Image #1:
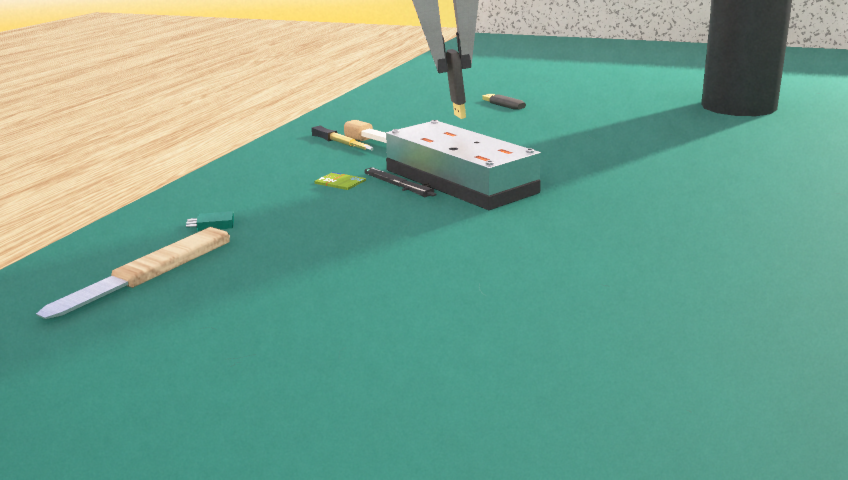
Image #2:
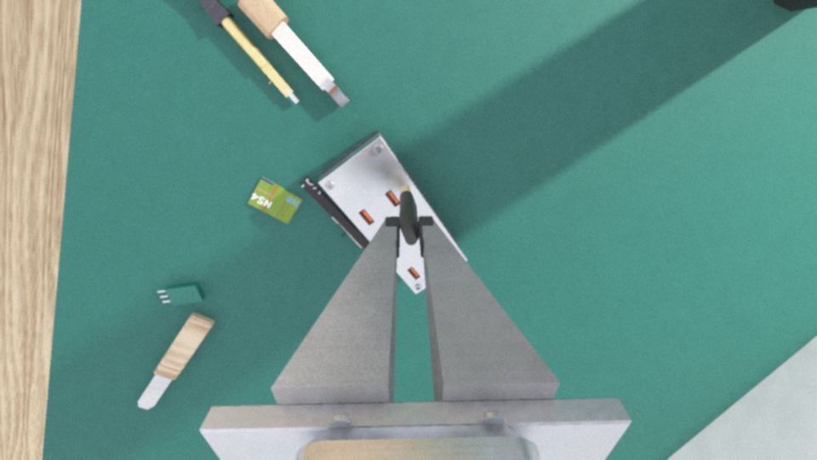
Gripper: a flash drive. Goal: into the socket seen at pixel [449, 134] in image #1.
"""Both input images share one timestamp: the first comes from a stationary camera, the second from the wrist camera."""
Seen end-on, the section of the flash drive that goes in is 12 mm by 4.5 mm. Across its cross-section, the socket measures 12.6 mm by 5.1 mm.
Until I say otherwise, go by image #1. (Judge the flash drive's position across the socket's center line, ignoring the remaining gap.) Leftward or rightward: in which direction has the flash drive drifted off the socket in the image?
Rightward
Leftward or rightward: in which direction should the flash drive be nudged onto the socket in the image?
Leftward
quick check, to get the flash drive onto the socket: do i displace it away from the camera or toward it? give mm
toward the camera, 8.2 mm
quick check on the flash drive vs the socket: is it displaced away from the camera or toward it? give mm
away from the camera, 8.2 mm
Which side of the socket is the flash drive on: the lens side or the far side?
the far side
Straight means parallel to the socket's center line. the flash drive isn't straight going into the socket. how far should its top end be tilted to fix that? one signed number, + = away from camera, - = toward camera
+6.9°
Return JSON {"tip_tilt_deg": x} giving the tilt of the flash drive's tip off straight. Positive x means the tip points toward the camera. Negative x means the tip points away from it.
{"tip_tilt_deg": -6.9}
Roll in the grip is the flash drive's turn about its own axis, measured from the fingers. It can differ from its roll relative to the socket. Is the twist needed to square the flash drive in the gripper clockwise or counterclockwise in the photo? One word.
clockwise
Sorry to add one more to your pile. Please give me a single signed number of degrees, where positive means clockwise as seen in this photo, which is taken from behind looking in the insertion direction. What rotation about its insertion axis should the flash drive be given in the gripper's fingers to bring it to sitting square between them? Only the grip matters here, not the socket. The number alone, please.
18.2
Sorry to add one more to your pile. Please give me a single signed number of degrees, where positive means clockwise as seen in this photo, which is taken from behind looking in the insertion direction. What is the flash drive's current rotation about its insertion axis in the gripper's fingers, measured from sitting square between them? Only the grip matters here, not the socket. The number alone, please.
-18.2
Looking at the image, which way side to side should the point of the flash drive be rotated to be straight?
Left
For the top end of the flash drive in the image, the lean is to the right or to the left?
left
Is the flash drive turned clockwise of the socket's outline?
Yes.
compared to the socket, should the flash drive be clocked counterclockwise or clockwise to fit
counterclockwise
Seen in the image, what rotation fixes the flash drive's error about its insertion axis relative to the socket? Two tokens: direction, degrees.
anticlockwise 14.9
